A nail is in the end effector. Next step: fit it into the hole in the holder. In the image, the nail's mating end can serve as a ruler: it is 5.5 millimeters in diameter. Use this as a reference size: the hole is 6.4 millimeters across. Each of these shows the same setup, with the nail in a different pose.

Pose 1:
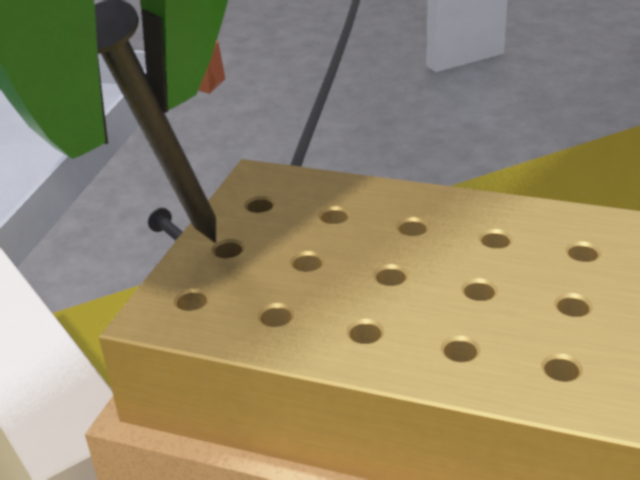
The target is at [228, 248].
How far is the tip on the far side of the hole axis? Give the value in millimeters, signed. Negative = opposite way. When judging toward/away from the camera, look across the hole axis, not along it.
2.5

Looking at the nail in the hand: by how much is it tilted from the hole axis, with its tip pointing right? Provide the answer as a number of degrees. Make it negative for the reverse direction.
11.6

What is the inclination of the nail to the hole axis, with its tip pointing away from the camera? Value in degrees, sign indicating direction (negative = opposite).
18.7

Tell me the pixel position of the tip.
[214, 241]

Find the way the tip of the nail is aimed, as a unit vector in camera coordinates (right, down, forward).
[0.19, 0.56, 0.81]

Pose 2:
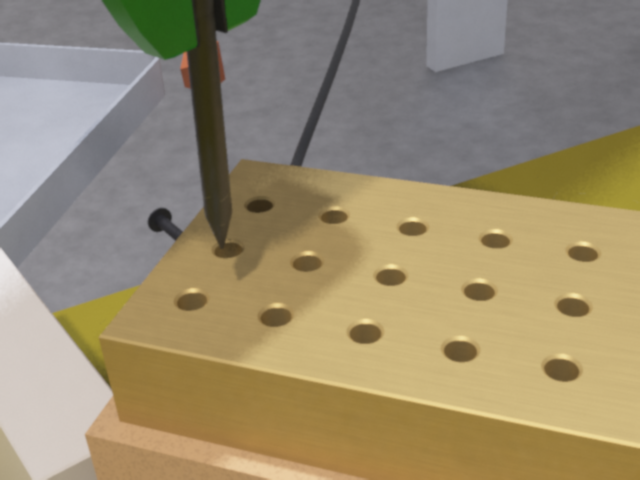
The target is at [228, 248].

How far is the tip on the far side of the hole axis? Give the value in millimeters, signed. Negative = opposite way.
-19.6

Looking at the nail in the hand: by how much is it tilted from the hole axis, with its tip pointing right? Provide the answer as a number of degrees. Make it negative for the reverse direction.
-1.7

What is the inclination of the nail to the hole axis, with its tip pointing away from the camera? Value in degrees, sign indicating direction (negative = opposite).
-1.9

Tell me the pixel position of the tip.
[222, 248]

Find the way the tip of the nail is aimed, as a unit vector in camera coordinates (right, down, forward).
[0.03, 0.84, 0.54]

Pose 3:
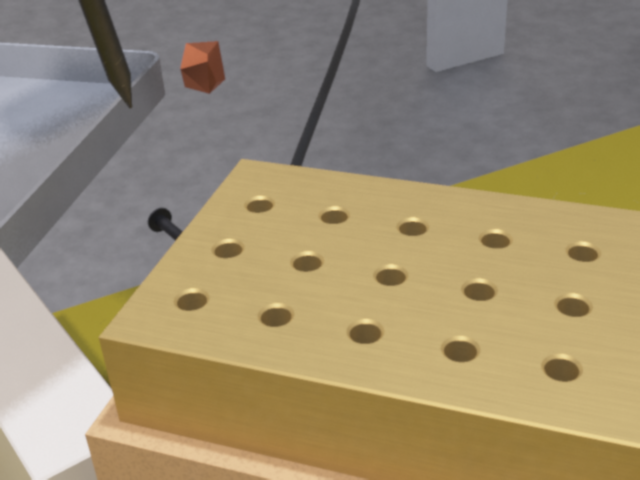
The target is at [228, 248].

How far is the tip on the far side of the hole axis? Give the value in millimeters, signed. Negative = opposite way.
28.8

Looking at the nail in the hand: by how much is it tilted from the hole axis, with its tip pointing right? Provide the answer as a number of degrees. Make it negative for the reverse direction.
8.6

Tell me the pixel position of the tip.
[130, 107]

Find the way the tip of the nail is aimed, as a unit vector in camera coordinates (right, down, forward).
[0.20, 0.79, 0.58]

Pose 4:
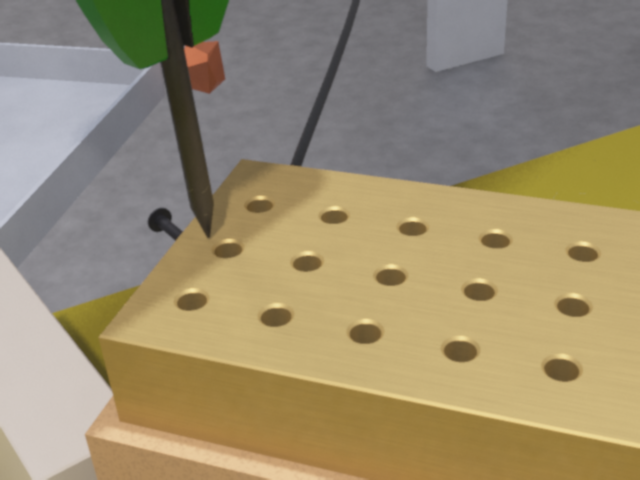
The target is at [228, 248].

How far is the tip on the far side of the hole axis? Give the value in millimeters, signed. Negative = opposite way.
4.6

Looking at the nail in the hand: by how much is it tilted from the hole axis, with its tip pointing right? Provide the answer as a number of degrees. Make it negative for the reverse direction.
2.7

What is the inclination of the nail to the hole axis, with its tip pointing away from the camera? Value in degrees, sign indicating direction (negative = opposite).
-8.1

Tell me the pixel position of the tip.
[208, 237]

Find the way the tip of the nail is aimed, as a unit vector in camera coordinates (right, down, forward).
[0.12, 0.88, 0.46]
